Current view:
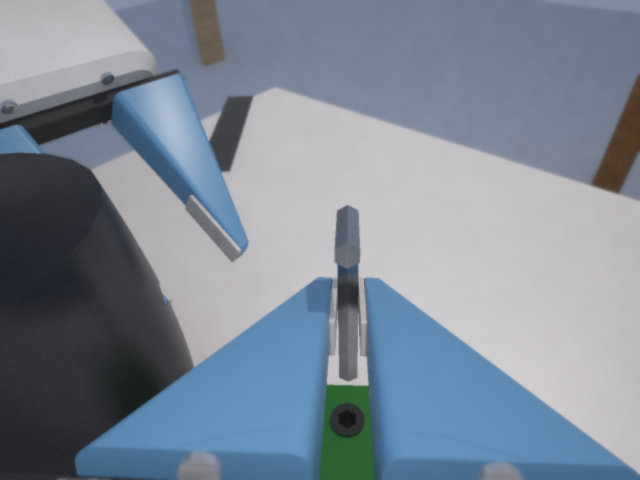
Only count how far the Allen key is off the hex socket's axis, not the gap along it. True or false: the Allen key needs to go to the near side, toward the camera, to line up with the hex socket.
False

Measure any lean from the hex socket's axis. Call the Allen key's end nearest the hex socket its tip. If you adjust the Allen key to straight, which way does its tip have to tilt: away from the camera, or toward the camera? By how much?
Away from the camera, 13 degrees

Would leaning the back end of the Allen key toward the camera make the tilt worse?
No
